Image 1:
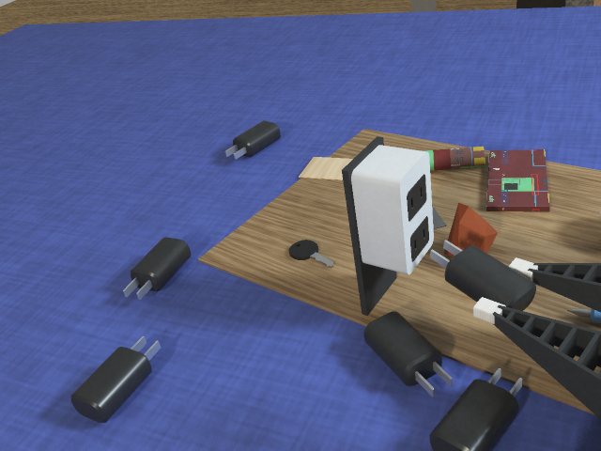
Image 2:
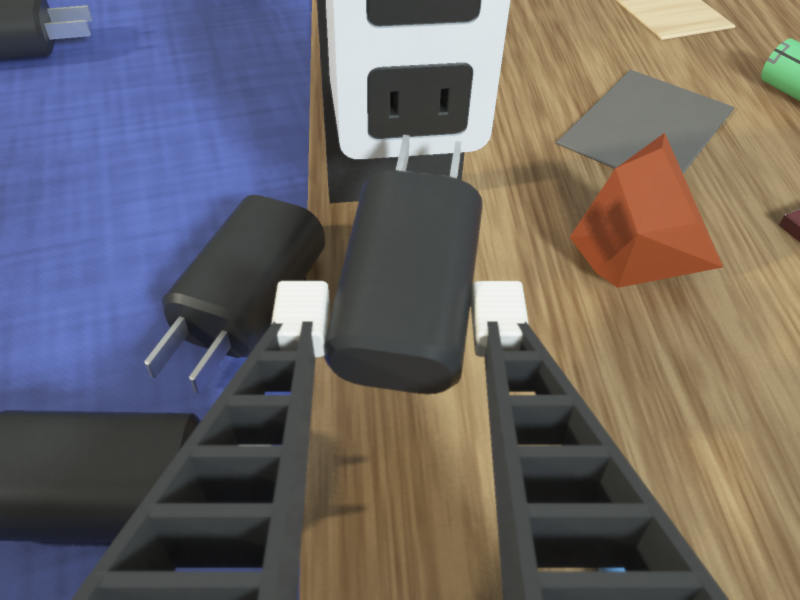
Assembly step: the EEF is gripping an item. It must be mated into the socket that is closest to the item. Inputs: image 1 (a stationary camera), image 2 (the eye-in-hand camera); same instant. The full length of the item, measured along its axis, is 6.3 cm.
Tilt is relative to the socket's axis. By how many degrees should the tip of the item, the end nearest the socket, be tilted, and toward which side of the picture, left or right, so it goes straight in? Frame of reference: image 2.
19° to the left

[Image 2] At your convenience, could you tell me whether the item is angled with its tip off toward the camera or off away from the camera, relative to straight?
Toward

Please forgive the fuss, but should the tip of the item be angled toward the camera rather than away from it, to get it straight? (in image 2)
No

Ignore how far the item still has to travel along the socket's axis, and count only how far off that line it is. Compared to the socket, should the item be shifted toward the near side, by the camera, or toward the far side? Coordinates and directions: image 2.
Toward the near side, 5.7 mm.
